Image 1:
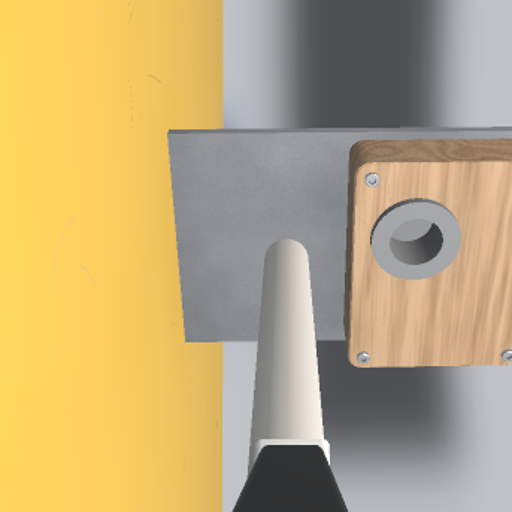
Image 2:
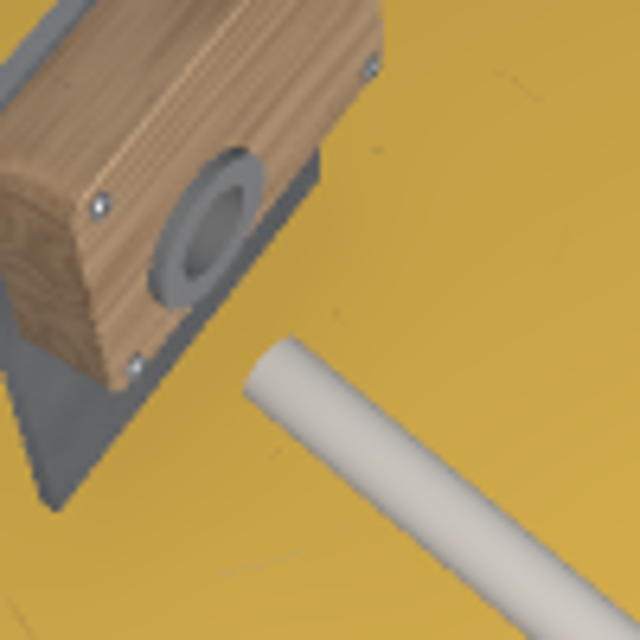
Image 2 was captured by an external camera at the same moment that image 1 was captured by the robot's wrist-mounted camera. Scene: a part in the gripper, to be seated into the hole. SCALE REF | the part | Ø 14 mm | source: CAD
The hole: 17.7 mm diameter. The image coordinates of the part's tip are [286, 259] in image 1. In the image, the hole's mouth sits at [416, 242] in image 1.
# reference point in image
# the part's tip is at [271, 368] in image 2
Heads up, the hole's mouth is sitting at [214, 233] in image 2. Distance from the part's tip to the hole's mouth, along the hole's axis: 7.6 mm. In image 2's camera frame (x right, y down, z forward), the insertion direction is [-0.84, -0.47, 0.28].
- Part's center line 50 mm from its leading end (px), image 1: [286, 337]
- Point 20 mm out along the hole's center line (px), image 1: [428, 276]
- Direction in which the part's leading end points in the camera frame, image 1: [-0.02, -0.25, 0.97]
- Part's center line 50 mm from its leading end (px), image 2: [475, 540]
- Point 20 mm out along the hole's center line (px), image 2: [312, 289]
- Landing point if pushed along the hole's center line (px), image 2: [237, 347]
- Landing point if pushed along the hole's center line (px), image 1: [286, 247]

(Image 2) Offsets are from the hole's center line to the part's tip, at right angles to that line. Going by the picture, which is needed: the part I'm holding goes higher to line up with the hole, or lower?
higher

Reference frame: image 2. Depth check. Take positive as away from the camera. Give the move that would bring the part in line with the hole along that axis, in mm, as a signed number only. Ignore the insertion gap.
-40.3

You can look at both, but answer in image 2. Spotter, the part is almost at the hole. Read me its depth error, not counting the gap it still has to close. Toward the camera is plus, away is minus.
-40.3 mm

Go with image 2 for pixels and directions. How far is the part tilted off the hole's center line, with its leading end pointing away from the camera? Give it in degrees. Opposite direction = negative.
4

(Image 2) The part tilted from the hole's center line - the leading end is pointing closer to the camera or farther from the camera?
Farther

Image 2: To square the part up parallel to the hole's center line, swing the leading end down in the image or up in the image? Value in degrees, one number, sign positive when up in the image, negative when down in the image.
-9

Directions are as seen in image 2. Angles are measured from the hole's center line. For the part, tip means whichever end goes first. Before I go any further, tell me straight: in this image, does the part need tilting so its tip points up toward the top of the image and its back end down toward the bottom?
No
